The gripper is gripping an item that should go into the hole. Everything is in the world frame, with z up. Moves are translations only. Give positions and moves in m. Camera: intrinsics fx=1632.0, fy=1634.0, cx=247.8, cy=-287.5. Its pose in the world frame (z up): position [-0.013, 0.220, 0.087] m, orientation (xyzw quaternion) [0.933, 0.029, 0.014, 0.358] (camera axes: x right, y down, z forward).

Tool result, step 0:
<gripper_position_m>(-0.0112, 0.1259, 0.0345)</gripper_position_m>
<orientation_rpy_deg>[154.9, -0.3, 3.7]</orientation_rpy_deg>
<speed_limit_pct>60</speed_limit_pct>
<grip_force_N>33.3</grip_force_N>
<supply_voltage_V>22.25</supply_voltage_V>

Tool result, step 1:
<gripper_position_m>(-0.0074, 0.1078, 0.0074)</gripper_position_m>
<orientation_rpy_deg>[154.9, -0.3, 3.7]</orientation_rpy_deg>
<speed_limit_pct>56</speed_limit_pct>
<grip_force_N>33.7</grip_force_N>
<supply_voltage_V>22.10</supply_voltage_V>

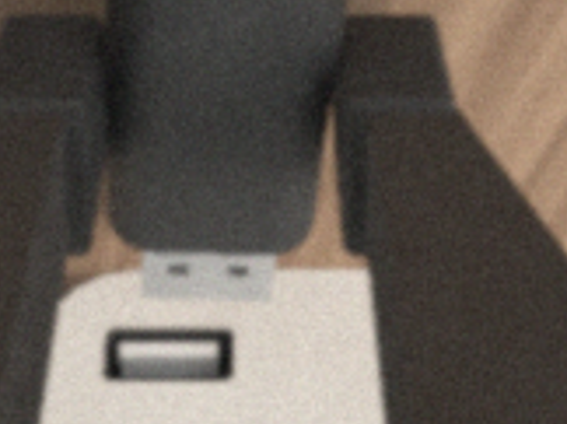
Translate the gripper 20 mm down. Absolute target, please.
(-0.0074, 0.1078, -0.0126)
